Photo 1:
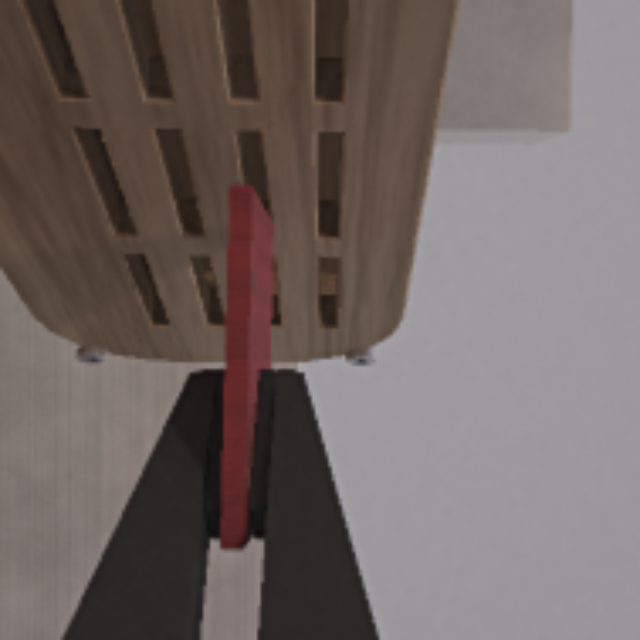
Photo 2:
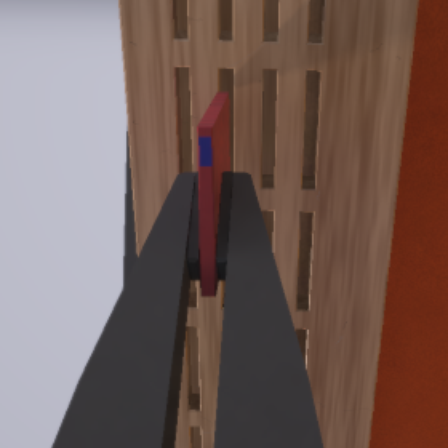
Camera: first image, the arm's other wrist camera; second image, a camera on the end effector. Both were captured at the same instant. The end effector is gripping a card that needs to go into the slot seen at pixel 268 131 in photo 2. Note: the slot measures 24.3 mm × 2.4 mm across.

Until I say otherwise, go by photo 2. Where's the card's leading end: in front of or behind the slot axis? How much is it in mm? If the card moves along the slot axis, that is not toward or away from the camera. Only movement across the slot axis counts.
4 mm behind
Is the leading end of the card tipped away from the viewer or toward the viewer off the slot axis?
Away
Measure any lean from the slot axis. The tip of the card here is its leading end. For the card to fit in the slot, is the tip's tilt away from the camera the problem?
Yes
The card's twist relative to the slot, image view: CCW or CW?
CCW
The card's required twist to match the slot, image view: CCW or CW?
CW
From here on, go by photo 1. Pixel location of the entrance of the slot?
x=181, y=189
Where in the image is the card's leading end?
x=253, y=205
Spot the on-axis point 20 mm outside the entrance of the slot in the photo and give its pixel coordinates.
x=168, y=373
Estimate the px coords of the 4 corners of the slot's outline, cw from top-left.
x=153, y=130, x=179, y=130, x=204, y=237, x=183, y=237
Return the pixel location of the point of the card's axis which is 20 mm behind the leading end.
x=249, y=407
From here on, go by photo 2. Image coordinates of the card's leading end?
x=224, y=158
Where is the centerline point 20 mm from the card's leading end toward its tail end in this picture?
x=214, y=189
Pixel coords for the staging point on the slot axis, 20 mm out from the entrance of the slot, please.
x=265, y=192
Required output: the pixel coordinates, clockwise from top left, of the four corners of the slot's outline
x=263, y=69, x=277, y=70, x=274, y=188, x=261, y=188
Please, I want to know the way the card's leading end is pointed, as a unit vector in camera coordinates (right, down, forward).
[-0.01, -0.15, 0.99]
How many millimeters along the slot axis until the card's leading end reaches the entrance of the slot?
4 mm
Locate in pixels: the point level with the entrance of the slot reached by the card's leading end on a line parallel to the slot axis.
x=225, y=148
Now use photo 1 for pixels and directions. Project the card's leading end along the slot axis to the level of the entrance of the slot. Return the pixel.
x=255, y=173
